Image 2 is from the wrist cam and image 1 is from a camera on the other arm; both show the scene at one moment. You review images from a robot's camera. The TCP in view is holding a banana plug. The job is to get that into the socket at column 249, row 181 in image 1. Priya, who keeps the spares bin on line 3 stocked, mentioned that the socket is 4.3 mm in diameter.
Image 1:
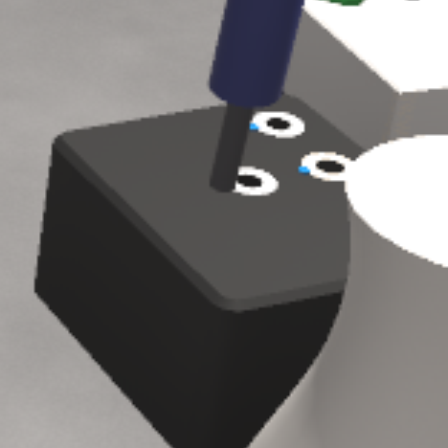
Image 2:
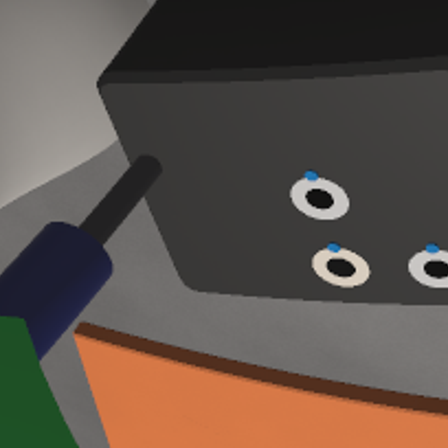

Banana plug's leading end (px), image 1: (221, 187)
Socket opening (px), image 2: (319, 198)
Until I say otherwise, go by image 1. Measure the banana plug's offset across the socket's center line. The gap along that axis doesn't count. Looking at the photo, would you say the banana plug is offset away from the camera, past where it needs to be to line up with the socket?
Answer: No
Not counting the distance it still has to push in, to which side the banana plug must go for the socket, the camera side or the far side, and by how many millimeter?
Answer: To the far side, 23.6 mm.
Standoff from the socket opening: 11.3 mm
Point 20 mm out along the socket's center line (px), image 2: (272, 302)
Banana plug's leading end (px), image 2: (151, 162)
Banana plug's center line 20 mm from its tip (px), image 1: (247, 76)
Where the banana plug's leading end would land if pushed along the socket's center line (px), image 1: (210, 250)
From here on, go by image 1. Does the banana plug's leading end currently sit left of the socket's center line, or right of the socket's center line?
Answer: Left
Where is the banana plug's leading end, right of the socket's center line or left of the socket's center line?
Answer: Left
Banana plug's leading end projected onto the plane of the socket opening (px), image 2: (185, 110)
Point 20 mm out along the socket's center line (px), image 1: (270, 72)
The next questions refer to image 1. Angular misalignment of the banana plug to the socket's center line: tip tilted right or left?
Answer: Left
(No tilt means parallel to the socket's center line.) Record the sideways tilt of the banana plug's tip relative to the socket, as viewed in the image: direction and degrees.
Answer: Left, 2.2°
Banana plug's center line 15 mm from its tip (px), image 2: (90, 236)
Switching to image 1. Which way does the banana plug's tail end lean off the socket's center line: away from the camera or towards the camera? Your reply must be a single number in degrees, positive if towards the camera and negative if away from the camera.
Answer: 5.1
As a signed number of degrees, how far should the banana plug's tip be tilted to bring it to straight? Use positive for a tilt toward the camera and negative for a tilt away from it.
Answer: +5.1°
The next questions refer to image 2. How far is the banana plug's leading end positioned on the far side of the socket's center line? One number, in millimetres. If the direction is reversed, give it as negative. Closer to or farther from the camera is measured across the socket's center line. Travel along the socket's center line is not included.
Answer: -4.7
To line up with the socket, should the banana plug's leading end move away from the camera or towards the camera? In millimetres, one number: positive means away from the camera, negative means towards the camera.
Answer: 4.7
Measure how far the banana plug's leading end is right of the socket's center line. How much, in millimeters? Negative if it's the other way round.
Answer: -23.4
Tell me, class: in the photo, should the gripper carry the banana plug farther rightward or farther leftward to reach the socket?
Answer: It should carry it farther rightward.
